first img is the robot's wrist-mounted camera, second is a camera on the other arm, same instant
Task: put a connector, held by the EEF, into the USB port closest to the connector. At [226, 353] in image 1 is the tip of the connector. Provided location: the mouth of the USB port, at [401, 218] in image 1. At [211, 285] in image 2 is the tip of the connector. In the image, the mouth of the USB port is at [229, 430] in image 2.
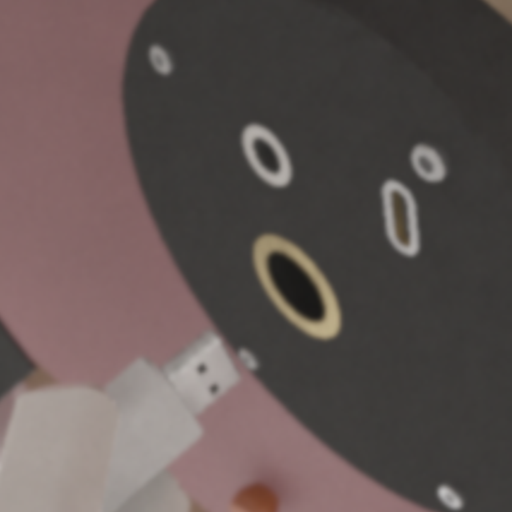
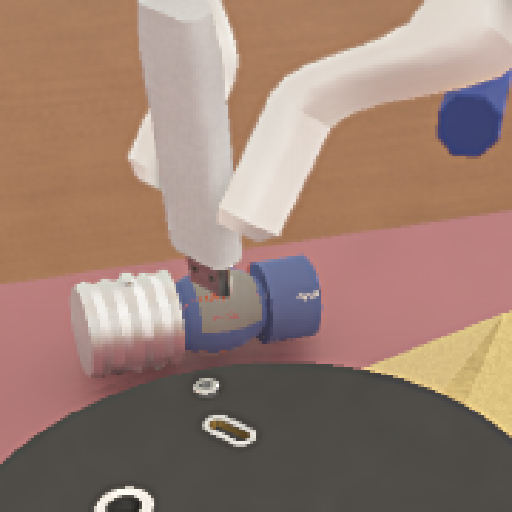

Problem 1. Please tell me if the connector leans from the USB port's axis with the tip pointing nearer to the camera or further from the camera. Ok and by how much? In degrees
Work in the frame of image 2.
10° further

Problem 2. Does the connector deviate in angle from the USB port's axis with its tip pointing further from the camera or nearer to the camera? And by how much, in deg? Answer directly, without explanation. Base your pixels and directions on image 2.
10° further

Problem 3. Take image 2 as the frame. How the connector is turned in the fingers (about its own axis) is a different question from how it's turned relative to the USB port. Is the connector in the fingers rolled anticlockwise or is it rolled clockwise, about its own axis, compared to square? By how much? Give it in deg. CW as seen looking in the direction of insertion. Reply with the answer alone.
2° anticlockwise
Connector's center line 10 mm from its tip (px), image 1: [153, 413]
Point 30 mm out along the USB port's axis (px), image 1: [209, 365]
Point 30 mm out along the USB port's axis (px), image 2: [209, 272]
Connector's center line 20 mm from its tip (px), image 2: [196, 176]
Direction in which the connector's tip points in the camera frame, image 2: [0.09, 0.58, 0.81]
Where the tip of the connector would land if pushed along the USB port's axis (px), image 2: [229, 430]
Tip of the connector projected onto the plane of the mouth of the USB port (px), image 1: [401, 218]
